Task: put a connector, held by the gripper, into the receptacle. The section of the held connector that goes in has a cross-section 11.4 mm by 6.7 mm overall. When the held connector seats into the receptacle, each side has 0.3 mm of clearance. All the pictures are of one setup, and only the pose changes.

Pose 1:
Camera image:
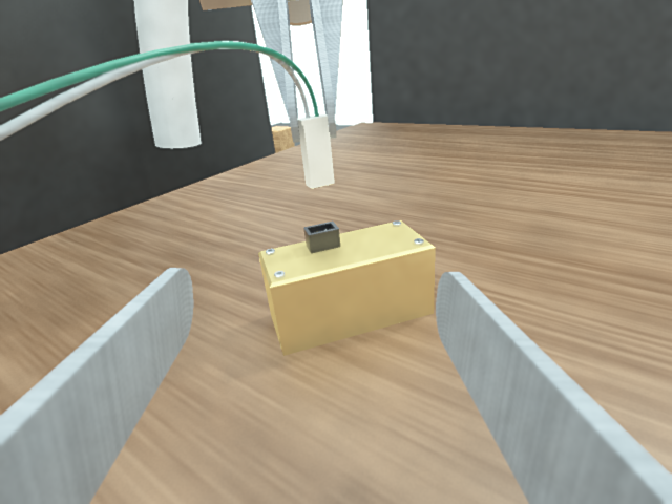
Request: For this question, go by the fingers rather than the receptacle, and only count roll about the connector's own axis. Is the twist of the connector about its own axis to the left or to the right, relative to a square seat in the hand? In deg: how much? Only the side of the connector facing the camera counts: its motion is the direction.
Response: 22° right
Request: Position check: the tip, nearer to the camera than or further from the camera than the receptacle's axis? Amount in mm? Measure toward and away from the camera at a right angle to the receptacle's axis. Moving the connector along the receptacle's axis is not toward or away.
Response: 2 mm further
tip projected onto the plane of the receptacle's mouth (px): [325, 225]
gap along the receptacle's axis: 20 mm

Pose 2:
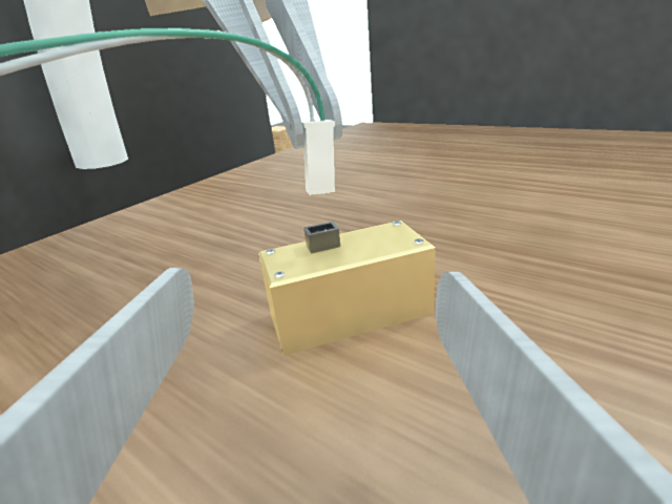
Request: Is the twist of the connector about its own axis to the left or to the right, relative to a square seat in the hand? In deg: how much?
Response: 0°
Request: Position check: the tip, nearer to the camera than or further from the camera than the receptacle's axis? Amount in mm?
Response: 5 mm nearer
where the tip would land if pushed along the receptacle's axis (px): [324, 232]
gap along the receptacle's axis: 20 mm

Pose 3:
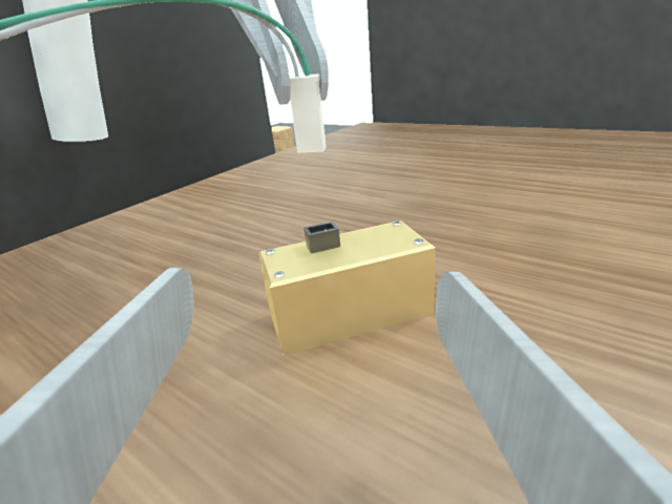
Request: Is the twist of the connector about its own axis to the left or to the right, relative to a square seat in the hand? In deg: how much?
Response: 26° left
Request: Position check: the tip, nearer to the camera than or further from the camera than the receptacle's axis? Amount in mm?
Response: 0 mm
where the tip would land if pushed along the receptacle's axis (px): [321, 227]
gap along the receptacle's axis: 37 mm

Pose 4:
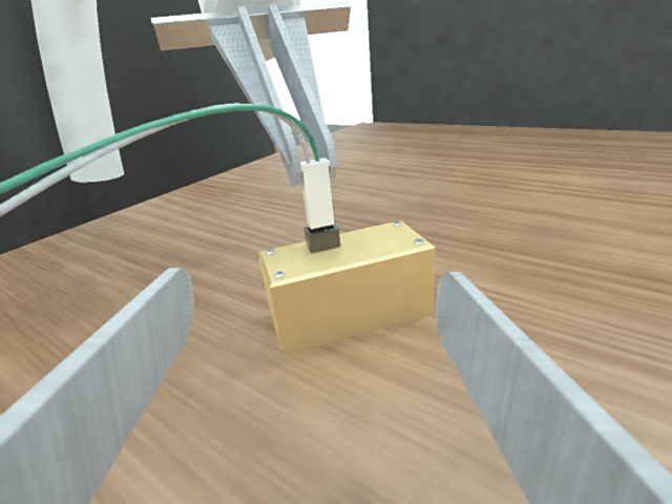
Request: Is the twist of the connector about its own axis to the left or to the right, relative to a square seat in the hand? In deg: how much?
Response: 0°
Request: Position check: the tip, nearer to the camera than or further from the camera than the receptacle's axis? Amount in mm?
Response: 0 mm
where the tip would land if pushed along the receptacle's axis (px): [321, 228]
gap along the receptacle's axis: 2 mm

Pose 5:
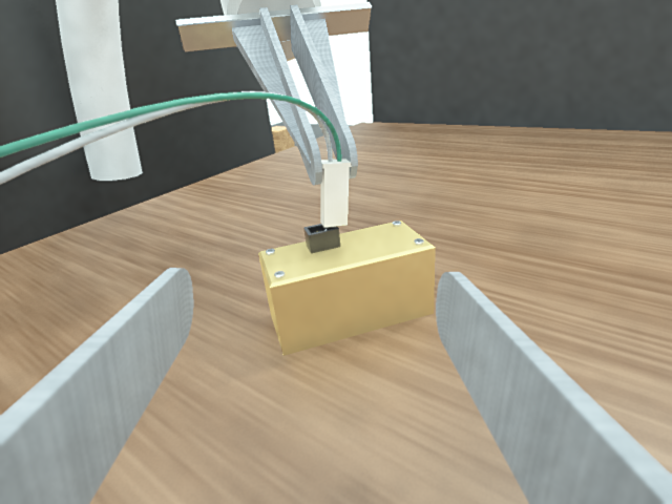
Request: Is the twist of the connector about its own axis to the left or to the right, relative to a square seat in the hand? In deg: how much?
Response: 0°
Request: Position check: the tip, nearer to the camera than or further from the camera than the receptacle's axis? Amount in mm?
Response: 1 mm further
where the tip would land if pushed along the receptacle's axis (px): [334, 225]
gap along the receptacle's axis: 1 mm

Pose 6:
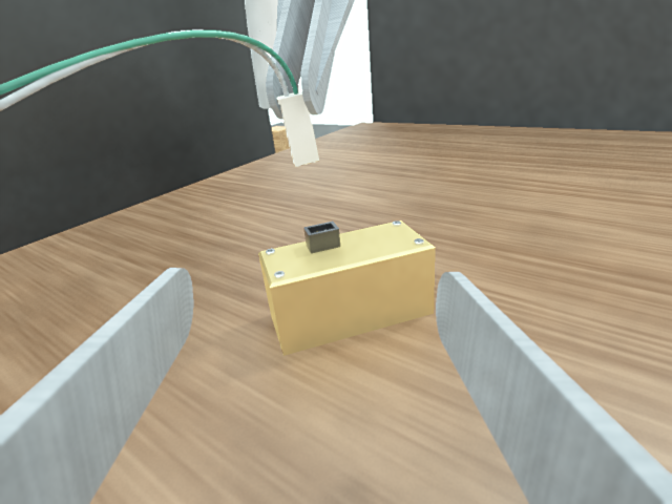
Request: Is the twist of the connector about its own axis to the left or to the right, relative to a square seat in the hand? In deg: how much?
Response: 28° right
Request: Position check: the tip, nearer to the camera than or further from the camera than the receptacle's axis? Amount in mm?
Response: 10 mm further
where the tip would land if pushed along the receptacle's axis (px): [313, 220]
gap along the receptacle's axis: 29 mm

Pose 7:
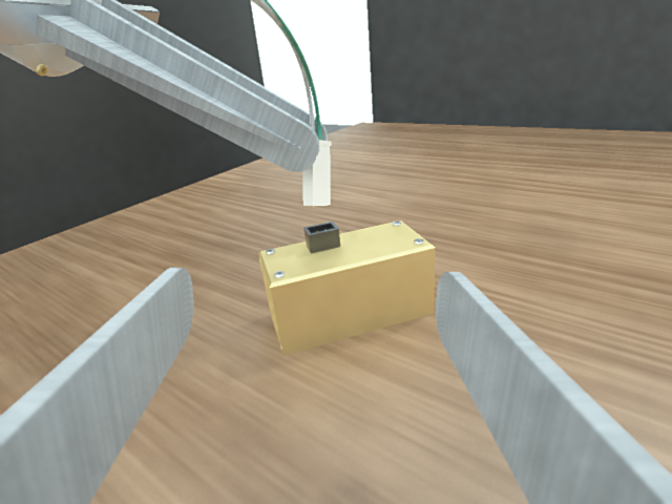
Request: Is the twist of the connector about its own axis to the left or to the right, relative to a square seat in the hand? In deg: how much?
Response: 32° left
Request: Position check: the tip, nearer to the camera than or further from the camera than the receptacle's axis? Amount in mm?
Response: 5 mm further
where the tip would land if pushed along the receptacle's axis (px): [319, 223]
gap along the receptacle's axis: 9 mm

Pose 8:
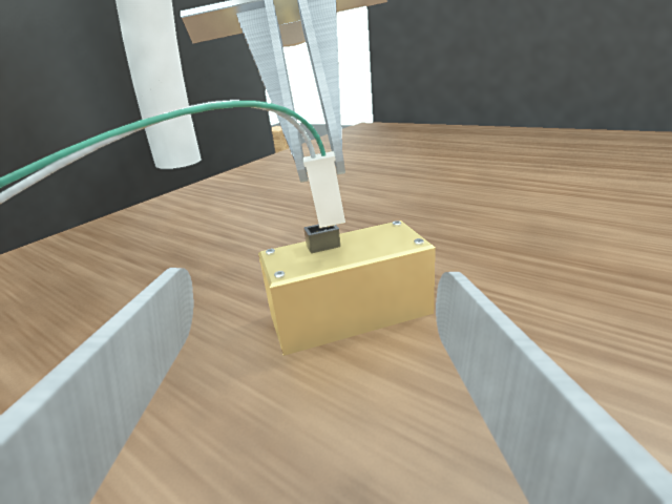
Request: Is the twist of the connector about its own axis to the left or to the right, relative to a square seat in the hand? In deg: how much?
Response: 2° left
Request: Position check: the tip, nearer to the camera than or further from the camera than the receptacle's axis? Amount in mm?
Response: 12 mm nearer
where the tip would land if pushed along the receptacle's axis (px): [333, 237]
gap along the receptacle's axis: 7 mm
